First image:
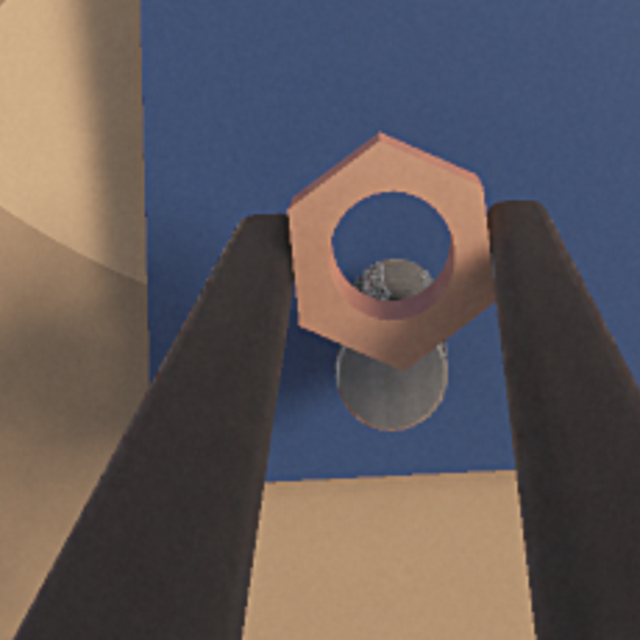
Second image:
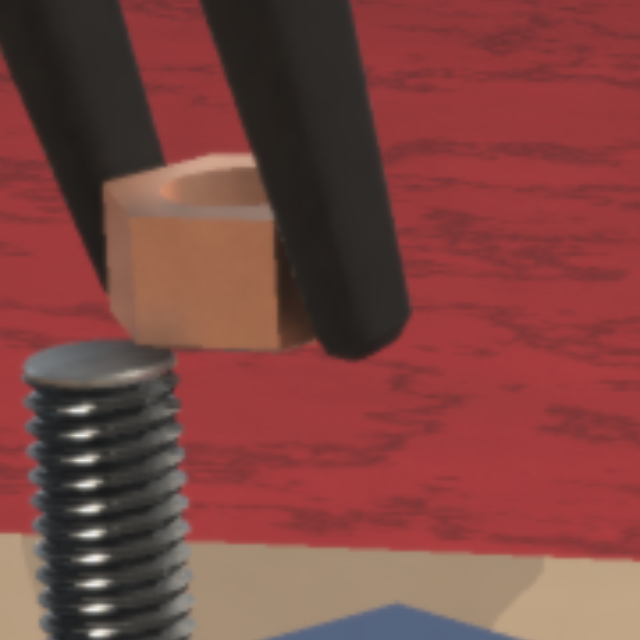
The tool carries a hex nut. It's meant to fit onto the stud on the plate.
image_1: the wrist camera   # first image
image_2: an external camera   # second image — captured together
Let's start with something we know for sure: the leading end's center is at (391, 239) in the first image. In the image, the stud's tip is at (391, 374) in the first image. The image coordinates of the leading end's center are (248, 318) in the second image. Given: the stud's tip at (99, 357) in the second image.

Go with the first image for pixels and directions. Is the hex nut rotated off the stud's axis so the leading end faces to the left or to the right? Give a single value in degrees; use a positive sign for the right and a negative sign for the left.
-1
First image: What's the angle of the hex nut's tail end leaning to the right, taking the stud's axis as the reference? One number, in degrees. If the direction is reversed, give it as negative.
1
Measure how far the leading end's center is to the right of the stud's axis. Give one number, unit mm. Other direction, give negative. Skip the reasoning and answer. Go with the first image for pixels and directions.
0
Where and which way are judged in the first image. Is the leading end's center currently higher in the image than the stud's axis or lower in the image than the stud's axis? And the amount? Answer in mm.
14 mm higher
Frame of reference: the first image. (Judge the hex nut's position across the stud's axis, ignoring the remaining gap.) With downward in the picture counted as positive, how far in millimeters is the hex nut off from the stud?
-14 mm
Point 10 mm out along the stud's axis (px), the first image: (390, 398)
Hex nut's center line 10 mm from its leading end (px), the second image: (242, 189)
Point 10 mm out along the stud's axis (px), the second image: (90, 226)
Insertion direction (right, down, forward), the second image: [0.09, 0.95, 0.29]
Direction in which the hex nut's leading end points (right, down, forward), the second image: [0.08, 0.95, 0.30]
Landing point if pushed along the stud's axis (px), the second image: (249, 322)
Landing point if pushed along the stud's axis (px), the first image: (391, 238)
